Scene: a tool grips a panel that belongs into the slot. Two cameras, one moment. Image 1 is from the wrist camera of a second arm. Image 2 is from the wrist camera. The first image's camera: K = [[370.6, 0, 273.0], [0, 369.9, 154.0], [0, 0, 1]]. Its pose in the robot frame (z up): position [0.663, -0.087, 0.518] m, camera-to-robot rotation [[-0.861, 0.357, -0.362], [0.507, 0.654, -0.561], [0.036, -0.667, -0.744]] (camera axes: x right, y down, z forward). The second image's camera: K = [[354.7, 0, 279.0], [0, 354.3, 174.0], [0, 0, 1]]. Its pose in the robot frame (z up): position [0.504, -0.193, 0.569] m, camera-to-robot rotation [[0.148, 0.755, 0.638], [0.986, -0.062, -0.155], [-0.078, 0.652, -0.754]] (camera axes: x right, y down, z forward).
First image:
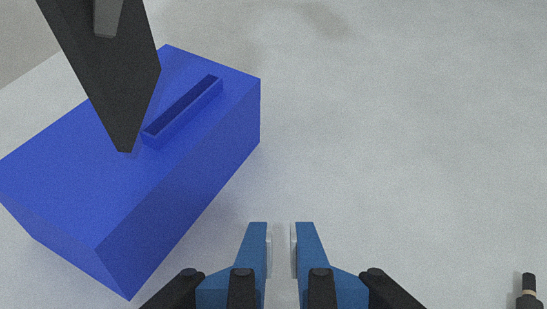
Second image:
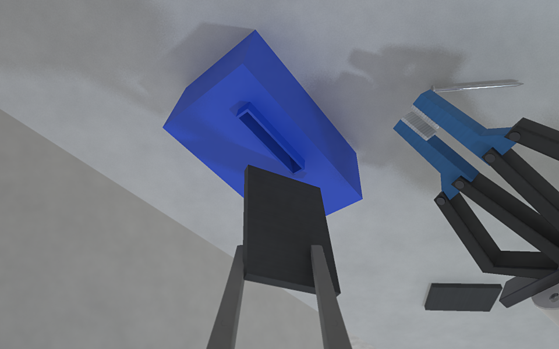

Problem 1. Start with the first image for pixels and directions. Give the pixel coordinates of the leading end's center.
(141, 107)
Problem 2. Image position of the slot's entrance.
(183, 102)
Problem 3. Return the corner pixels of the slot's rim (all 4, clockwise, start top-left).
(142, 130), (208, 73), (219, 77), (154, 136)
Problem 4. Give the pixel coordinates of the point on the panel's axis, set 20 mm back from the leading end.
(129, 75)
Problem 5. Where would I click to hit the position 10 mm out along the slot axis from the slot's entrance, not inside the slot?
(180, 85)
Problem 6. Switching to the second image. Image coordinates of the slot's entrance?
(271, 144)
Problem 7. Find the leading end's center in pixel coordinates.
(283, 179)
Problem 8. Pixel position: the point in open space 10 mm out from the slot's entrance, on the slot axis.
(270, 154)
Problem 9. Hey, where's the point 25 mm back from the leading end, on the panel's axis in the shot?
(286, 210)
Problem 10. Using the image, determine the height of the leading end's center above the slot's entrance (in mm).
8.5
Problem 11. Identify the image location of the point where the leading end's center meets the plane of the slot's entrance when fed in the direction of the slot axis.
(284, 170)
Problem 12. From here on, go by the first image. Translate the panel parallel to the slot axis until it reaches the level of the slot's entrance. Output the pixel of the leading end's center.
(145, 121)
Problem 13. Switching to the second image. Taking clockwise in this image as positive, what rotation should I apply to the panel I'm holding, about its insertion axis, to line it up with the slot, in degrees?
+24°
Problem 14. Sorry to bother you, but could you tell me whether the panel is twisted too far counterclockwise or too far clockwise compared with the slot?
Counterclockwise
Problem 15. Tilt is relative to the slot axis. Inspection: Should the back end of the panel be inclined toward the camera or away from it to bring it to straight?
The back end should be inclined 2° toward the camera.
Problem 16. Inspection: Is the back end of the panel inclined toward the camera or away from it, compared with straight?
The back end is inclined 2° away from the camera.
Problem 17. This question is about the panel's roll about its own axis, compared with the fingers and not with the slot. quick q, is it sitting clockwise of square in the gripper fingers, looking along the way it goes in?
yes
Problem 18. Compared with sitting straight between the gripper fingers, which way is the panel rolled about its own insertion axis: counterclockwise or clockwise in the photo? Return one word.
clockwise
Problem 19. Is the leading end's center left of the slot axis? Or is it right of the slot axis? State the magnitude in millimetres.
9.7 mm right
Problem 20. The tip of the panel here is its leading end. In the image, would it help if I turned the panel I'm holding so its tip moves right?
Yes
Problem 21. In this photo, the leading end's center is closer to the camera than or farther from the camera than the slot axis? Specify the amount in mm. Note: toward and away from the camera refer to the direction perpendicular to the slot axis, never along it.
18.8 mm farther
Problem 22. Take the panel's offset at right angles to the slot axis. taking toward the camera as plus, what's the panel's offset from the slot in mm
-18.8 mm
